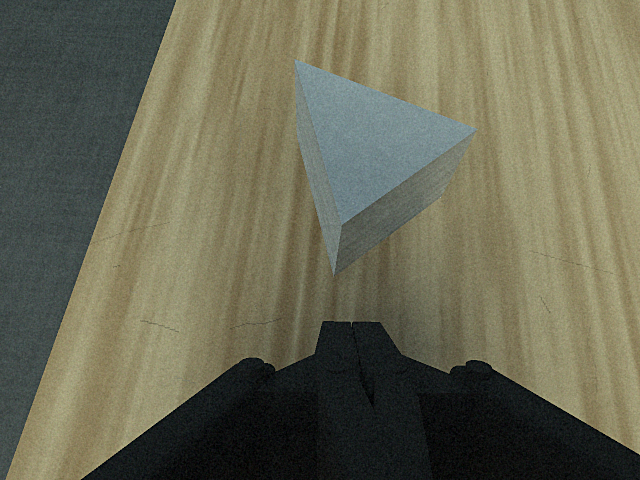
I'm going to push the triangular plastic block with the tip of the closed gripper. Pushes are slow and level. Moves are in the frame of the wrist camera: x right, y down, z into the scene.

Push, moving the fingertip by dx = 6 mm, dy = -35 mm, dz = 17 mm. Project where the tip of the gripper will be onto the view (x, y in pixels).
[367, 220]

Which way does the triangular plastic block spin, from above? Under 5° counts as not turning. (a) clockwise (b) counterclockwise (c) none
a

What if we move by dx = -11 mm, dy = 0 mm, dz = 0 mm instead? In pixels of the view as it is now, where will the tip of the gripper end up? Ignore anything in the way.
[303, 363]

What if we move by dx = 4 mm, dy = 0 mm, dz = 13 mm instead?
[361, 349]

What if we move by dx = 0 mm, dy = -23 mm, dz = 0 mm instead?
[349, 268]
